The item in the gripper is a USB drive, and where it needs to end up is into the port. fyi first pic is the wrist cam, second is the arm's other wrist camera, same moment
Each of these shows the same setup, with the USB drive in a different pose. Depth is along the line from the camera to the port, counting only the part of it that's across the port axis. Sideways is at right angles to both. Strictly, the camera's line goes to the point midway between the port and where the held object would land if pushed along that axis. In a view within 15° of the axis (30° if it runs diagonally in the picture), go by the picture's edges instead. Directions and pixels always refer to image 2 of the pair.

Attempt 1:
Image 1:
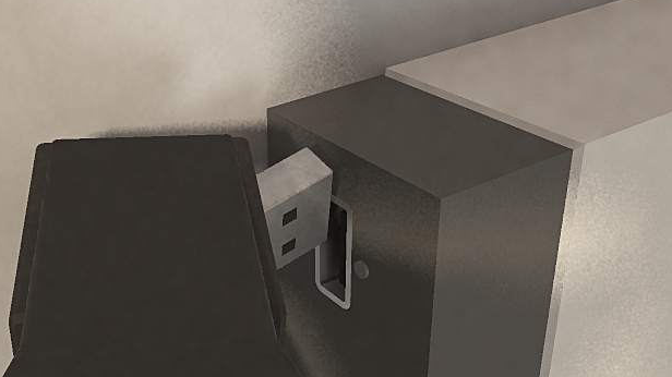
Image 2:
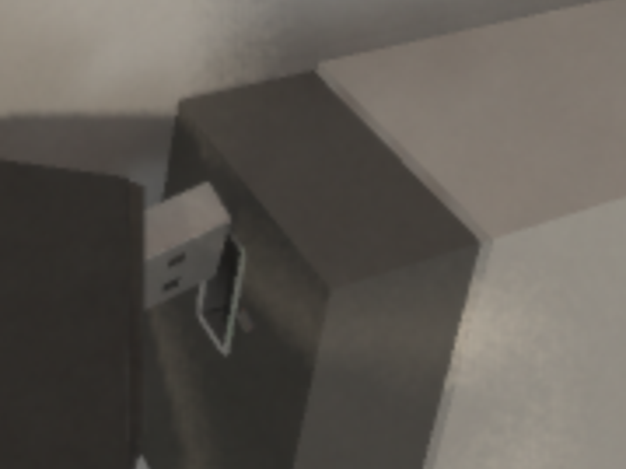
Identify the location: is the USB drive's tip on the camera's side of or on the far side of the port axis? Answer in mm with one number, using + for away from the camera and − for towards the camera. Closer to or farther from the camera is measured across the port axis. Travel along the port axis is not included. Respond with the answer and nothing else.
-6

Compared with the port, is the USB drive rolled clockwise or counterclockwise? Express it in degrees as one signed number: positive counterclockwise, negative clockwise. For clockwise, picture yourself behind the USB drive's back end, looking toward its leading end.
-19

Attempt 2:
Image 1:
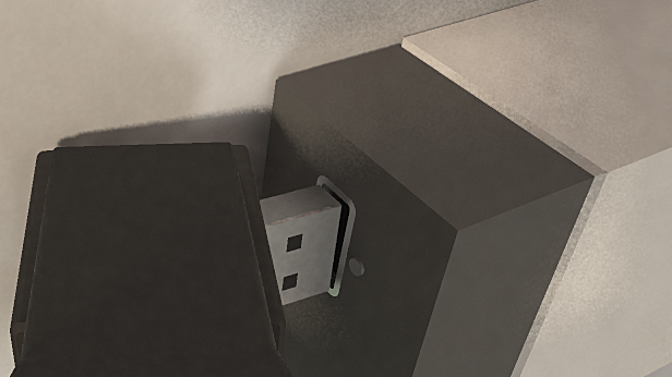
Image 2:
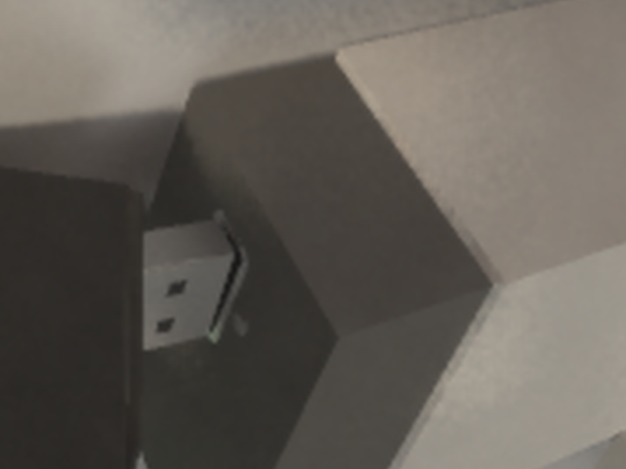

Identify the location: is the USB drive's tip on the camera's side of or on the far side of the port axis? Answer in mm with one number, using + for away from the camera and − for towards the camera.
0

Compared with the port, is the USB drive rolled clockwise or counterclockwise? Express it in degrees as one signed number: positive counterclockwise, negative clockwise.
5

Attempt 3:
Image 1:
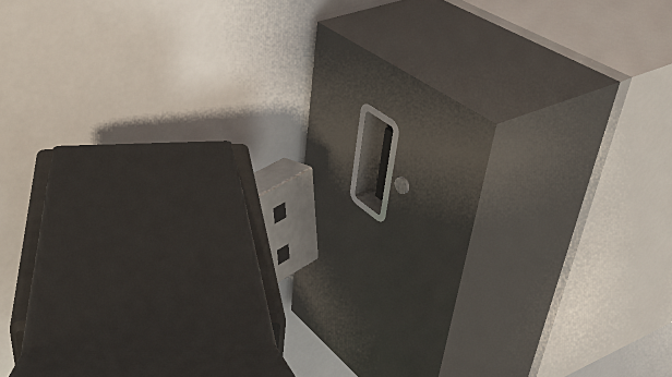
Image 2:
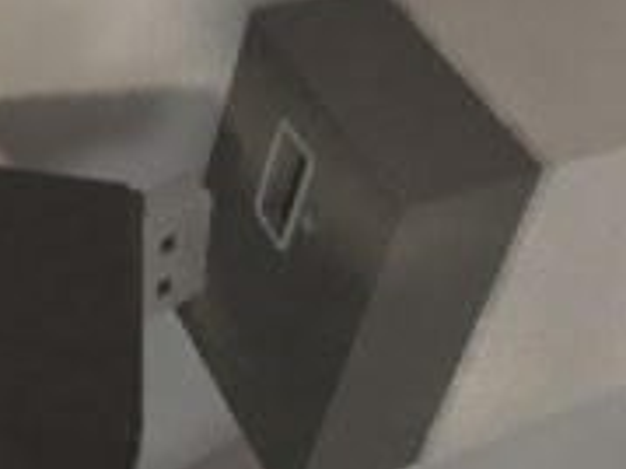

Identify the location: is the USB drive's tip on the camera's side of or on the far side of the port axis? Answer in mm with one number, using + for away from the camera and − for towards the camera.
1

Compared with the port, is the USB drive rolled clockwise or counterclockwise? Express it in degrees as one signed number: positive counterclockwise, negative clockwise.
10

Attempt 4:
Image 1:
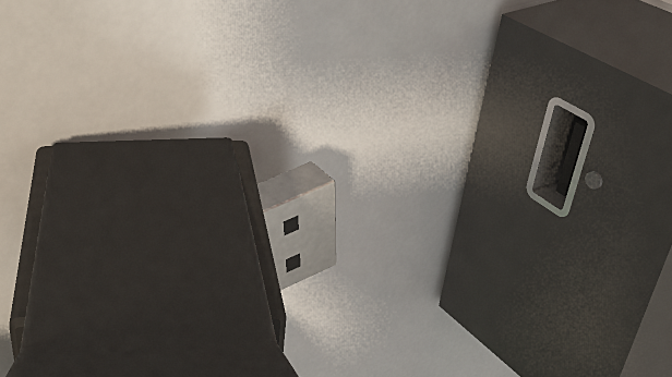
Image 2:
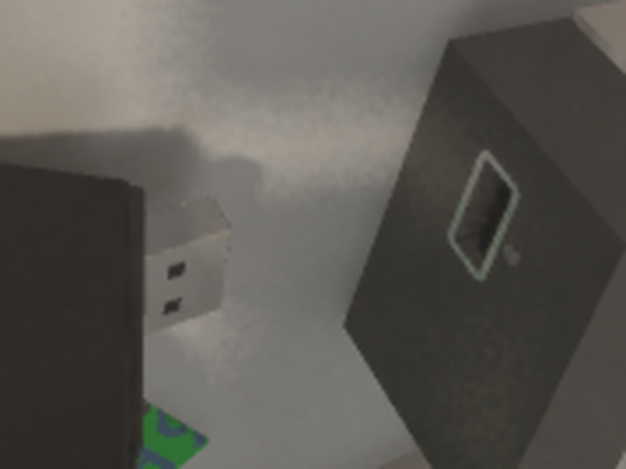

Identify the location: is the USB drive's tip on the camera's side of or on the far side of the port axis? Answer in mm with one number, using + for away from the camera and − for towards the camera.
2

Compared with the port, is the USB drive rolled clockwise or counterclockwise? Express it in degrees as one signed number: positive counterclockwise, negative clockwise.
0

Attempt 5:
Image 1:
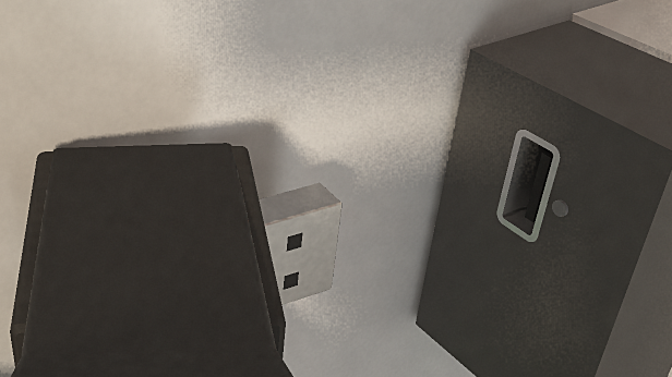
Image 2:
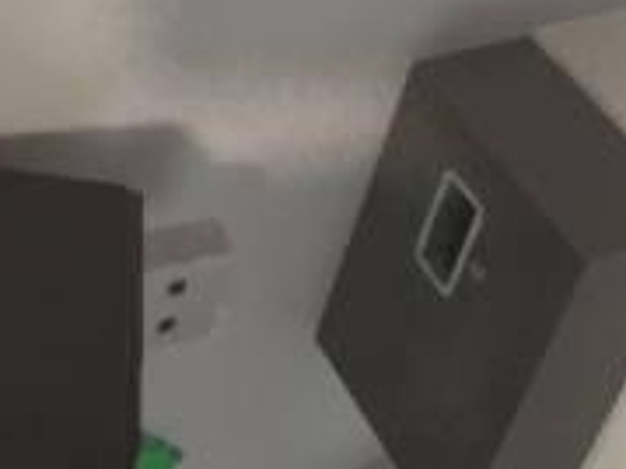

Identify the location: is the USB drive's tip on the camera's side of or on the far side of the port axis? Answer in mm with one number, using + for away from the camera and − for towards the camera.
-1

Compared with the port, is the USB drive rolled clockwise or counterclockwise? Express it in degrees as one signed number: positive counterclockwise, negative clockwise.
0
